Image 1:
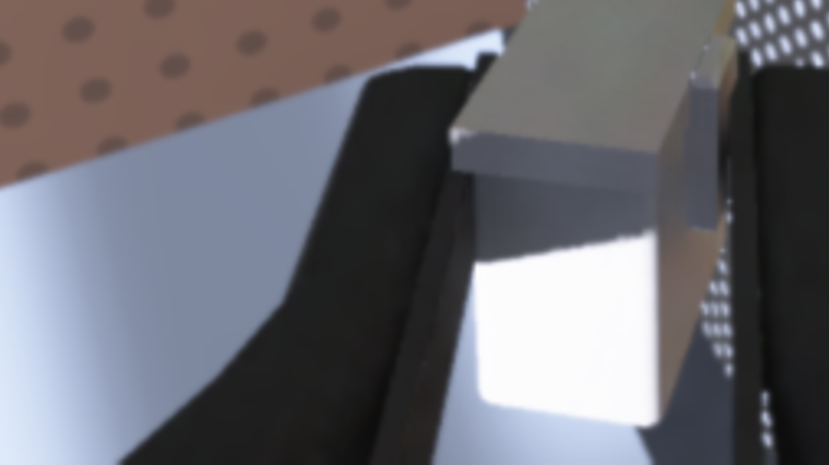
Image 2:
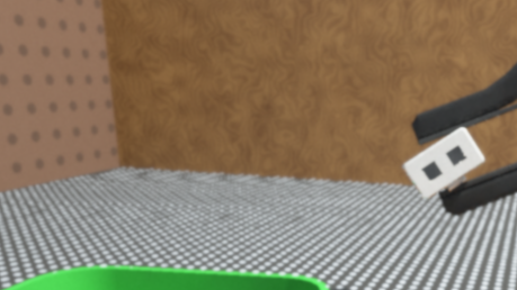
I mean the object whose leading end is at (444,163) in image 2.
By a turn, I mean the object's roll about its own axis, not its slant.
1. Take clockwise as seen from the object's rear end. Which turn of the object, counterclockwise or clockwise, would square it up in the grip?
Counterclockwise
